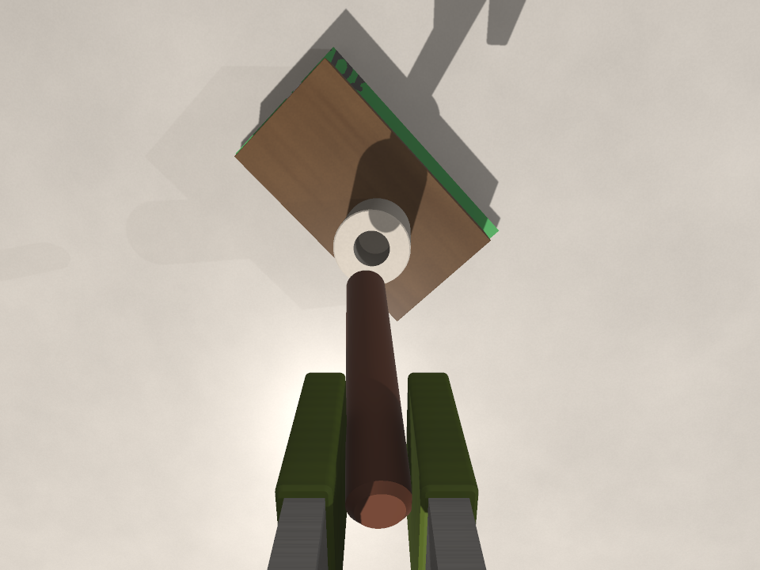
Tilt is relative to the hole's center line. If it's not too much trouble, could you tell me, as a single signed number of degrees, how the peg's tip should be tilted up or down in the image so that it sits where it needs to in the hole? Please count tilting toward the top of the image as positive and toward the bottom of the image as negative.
-11.9°
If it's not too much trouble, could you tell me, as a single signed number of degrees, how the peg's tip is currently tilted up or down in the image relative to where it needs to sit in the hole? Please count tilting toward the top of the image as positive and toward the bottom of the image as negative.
+11.9°
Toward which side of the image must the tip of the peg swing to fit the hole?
Right
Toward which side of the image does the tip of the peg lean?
Left
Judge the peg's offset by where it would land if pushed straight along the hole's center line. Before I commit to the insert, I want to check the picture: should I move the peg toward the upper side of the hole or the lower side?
Move it toward the upper side in the picture.
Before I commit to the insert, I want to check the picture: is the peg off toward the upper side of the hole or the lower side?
It's off toward the lower side in the picture.
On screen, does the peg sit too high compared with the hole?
No
